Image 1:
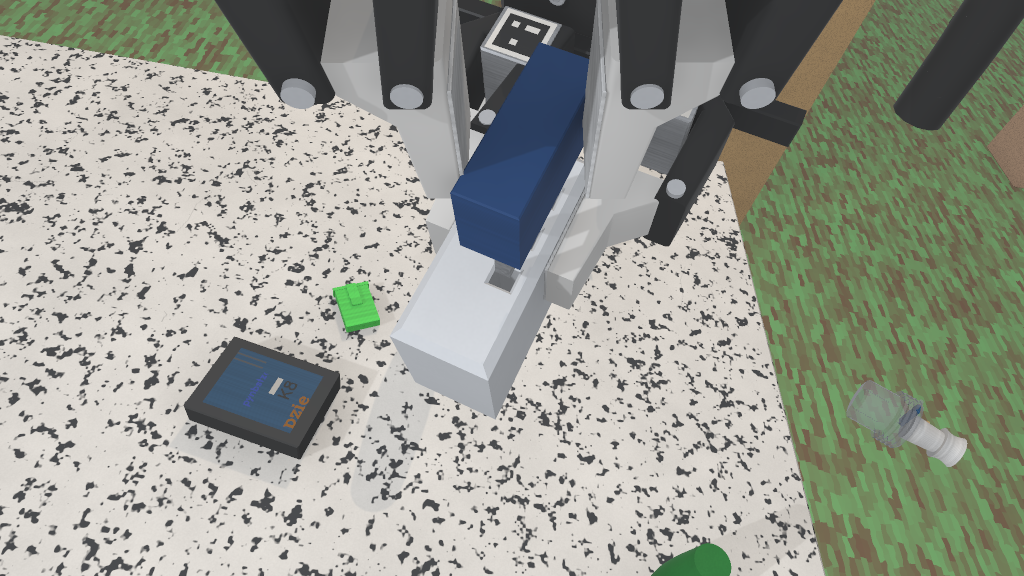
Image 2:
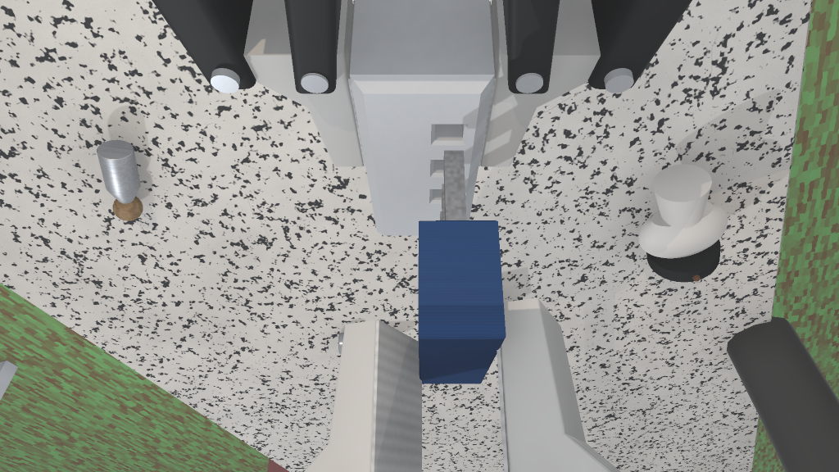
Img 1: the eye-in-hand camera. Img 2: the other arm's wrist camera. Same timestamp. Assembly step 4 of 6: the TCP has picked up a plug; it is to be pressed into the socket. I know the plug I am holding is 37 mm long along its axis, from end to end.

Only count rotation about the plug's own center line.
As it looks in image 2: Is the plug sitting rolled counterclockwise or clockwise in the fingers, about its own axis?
Clockwise
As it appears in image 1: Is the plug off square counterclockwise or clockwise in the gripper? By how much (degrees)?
Clockwise, 24.5°
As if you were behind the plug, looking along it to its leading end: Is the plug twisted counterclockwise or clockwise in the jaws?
Clockwise
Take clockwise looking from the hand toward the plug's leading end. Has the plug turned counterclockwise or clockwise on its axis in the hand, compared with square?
Clockwise
